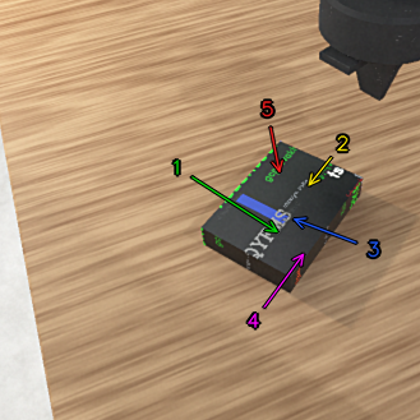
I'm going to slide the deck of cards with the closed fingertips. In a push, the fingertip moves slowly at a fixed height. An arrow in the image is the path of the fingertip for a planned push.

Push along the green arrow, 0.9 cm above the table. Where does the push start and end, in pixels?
From (192, 177) to (276, 231)

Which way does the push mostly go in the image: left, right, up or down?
right

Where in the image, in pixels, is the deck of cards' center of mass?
(284, 210)

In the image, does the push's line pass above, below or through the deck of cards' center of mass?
Below it

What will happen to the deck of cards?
It slides, and turns counterclockwise by about 35° (seen from above).
